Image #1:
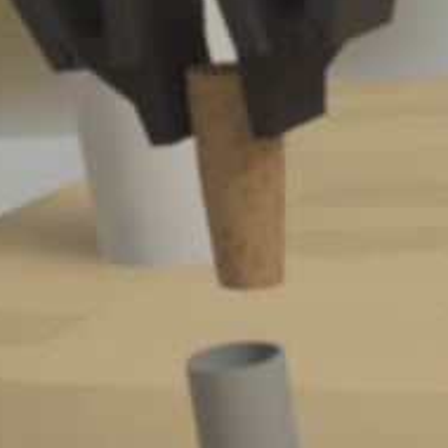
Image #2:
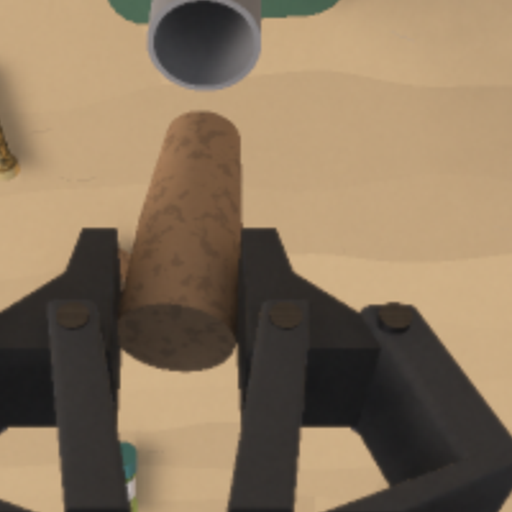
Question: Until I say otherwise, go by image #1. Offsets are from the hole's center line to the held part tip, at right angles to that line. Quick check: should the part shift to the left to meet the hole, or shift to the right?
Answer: It should shift to the left.
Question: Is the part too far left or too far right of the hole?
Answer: right
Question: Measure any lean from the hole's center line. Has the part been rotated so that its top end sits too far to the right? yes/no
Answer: yes
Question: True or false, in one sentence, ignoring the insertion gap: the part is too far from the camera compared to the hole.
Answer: True, it is too far from the camera.
